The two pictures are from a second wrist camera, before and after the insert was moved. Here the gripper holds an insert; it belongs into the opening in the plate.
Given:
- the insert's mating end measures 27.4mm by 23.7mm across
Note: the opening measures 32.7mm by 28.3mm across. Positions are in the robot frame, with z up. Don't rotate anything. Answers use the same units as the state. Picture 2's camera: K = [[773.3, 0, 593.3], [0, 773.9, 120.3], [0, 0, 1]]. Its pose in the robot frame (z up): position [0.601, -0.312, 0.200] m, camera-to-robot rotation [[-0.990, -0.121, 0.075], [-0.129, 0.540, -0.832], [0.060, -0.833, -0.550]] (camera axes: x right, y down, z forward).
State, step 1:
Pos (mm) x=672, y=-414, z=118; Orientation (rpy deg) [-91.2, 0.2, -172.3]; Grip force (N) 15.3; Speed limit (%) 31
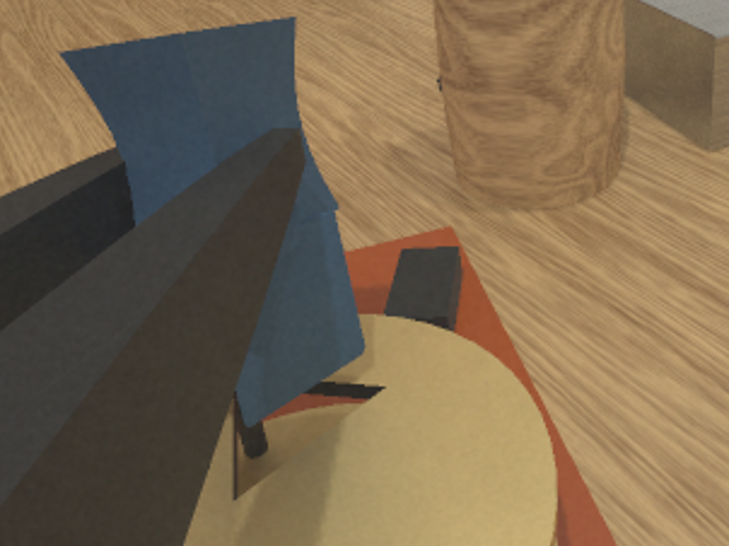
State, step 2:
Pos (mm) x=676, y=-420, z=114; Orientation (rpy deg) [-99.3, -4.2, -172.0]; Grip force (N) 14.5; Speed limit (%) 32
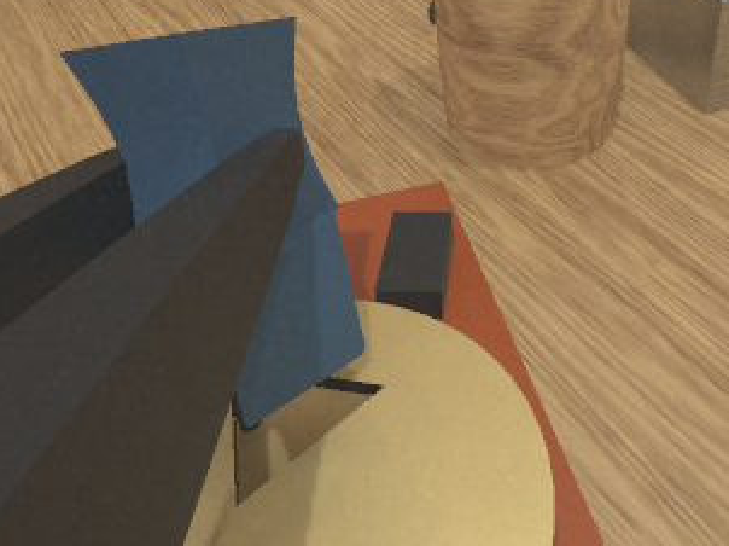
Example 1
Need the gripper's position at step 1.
x=672, y=-414, z=118
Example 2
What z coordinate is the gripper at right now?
114 mm
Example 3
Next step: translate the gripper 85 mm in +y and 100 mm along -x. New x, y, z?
x=576, y=-335, z=114
